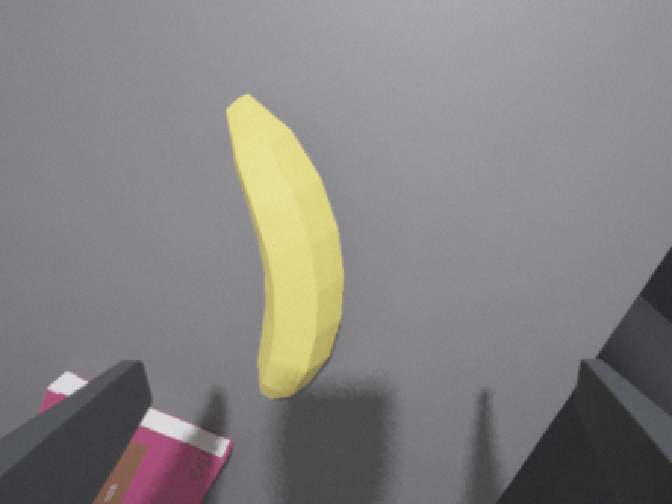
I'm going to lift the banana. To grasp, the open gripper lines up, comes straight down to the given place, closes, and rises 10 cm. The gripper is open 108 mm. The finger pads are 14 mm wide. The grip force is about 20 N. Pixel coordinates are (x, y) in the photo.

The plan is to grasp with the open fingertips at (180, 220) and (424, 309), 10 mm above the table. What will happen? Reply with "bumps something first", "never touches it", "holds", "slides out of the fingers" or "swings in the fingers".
holds
